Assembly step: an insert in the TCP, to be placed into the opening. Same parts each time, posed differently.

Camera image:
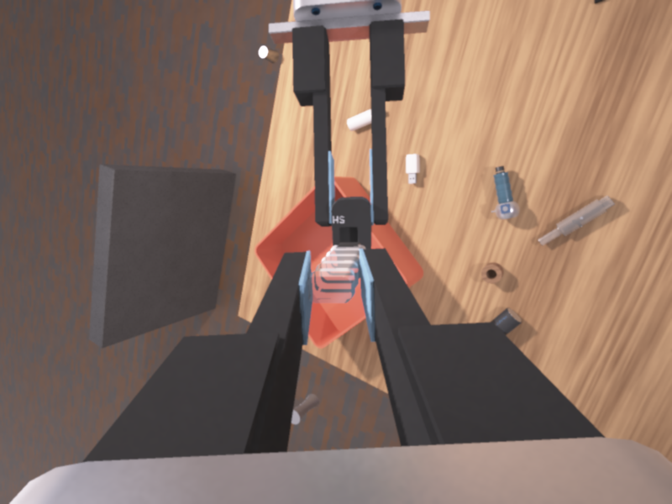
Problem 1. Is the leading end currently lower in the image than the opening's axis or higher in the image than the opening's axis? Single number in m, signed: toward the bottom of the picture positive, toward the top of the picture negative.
-0.0008

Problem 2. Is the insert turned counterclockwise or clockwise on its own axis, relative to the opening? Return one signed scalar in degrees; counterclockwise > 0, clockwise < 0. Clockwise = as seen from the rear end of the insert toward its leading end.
0
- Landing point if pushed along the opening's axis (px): [355, 235]
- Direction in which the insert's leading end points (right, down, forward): [0.15, -0.21, 0.97]

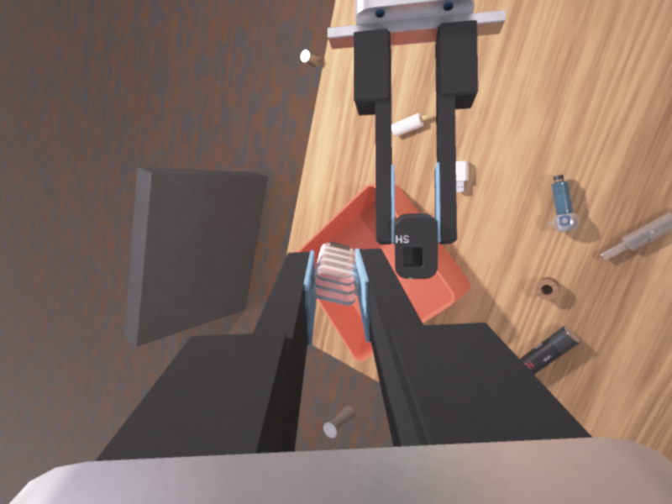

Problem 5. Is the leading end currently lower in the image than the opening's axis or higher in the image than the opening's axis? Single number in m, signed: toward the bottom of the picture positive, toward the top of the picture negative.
-0.0074

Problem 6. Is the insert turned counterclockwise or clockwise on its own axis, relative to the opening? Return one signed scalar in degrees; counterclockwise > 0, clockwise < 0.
-16
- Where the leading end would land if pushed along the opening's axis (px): [346, 241]
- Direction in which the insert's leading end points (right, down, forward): [0.02, -0.20, 0.98]

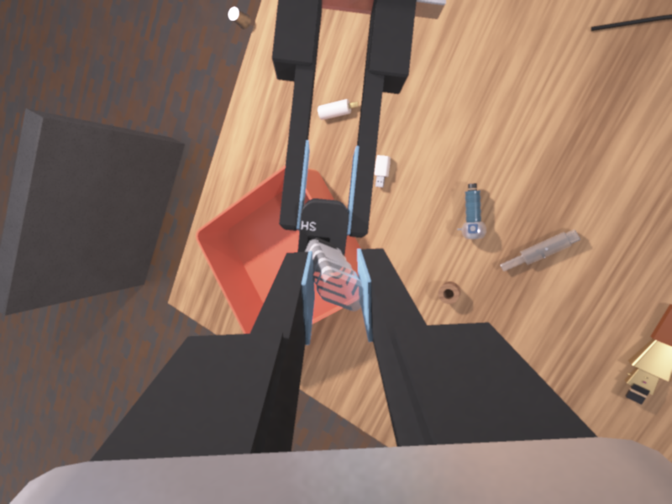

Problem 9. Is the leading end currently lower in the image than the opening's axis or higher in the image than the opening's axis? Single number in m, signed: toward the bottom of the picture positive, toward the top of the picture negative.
+0.0003

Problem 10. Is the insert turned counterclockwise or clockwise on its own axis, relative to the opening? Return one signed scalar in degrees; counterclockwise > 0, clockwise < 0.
-18
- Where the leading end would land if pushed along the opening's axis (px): [321, 248]
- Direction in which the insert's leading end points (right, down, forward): [-0.16, -0.25, 0.96]

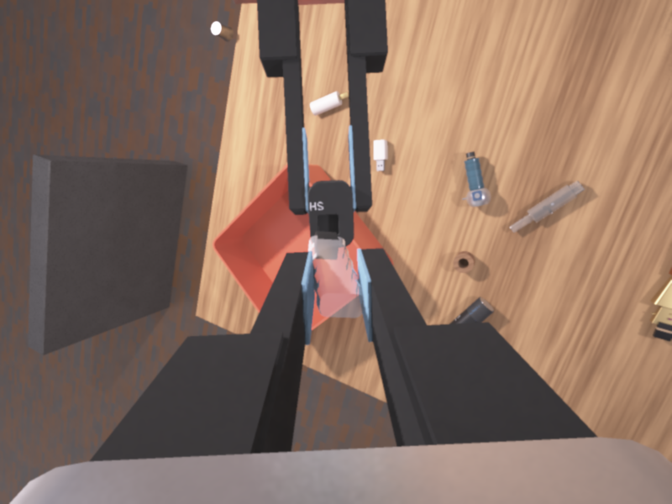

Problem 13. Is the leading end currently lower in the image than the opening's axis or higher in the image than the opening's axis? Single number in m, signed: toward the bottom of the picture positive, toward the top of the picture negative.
+0.0038

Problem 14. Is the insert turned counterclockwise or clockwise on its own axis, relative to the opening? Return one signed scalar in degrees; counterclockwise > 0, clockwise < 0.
-8
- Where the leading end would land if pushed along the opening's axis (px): [325, 232]
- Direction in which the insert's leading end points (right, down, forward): [-0.12, -0.39, 0.91]

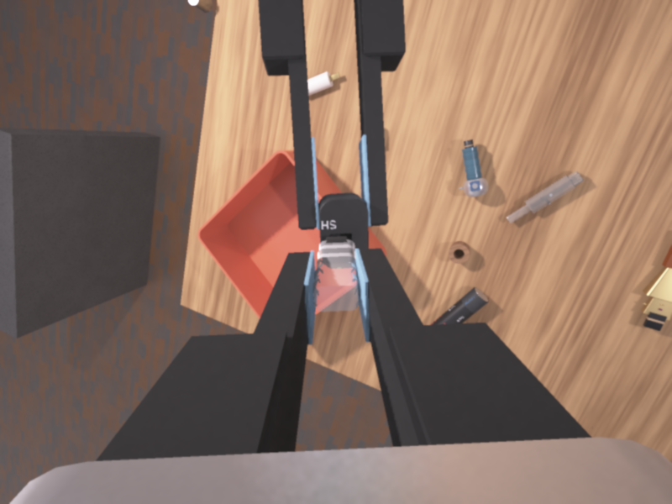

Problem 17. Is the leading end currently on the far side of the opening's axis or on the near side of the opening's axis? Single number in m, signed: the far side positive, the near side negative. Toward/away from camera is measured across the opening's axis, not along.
-0.0006

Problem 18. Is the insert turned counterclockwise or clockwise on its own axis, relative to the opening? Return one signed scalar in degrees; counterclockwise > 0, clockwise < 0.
0
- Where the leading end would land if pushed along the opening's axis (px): [336, 244]
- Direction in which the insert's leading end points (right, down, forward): [0.01, -0.30, 0.95]

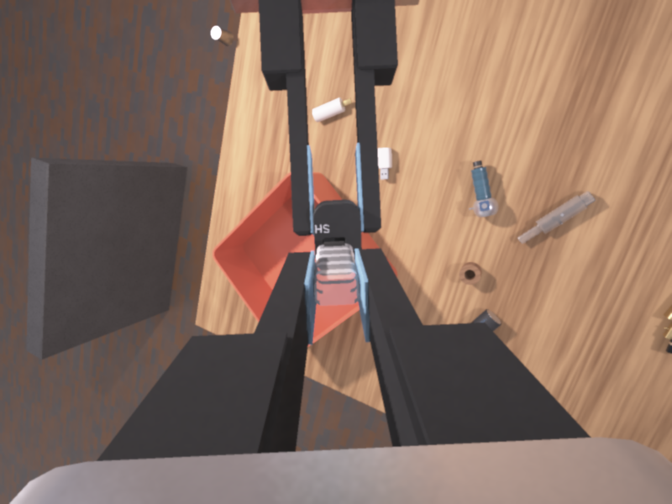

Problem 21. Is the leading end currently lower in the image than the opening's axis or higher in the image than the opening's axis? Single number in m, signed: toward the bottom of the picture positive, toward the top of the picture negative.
0.0000

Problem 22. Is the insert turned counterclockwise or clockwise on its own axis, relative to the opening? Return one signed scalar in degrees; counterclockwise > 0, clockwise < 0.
0
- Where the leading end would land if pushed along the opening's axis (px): [334, 248]
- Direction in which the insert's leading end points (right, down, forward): [-0.01, -0.23, 0.97]

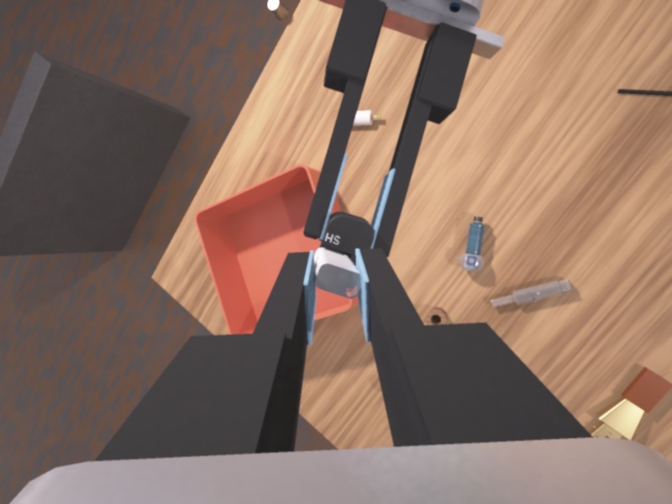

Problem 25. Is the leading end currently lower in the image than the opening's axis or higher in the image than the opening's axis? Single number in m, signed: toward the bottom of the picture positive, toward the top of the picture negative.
-0.0015

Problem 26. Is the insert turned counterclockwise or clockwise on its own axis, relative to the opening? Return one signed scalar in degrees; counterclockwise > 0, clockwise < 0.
-2
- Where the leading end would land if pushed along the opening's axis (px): [330, 258]
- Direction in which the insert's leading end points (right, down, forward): [-0.06, -0.10, 0.99]
